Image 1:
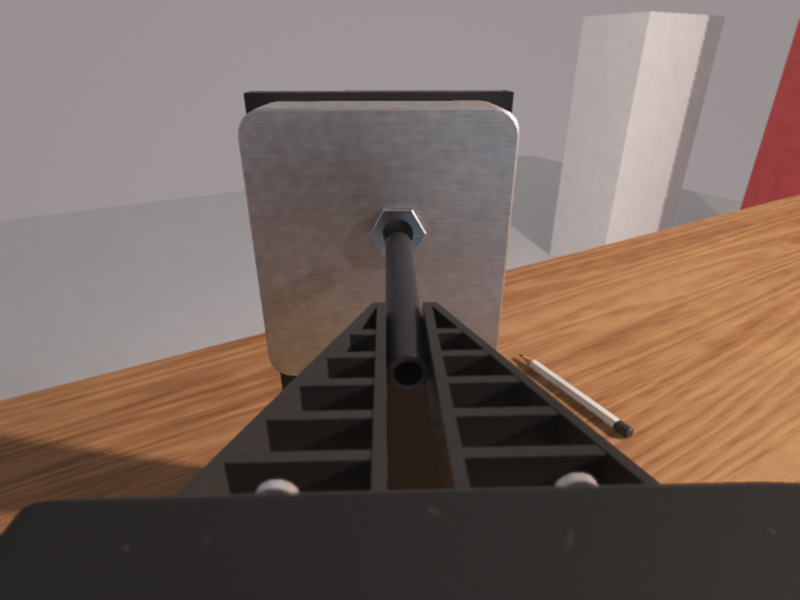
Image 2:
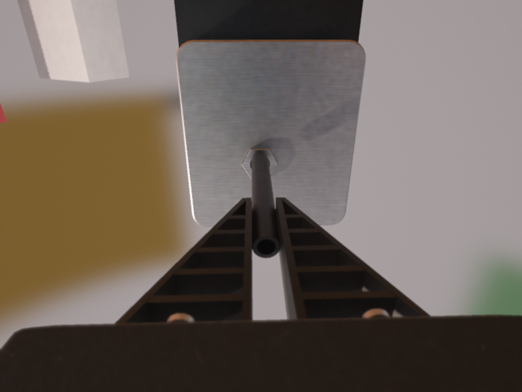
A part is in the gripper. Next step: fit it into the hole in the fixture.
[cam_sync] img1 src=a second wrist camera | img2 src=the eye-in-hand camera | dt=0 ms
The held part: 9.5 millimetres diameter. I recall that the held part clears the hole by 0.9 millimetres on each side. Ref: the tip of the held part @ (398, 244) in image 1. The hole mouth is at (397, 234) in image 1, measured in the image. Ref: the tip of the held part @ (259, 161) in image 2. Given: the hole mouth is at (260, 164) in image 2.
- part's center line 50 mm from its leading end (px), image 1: (403, 307)
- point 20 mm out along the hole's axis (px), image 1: (399, 254)
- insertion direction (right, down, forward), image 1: [-0.03, -0.44, 0.90]
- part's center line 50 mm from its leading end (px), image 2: (263, 203)
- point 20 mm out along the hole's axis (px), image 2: (261, 178)
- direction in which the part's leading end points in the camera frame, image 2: [-0.03, -0.44, 0.90]
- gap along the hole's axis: 3.2 mm
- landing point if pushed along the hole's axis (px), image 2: (259, 159)
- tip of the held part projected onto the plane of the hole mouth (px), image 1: (398, 241)
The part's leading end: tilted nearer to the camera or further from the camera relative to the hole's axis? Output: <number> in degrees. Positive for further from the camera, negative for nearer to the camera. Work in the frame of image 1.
0
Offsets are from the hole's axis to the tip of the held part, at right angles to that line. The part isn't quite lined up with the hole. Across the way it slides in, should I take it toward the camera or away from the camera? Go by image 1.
toward
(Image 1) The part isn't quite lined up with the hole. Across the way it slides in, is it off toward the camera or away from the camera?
away
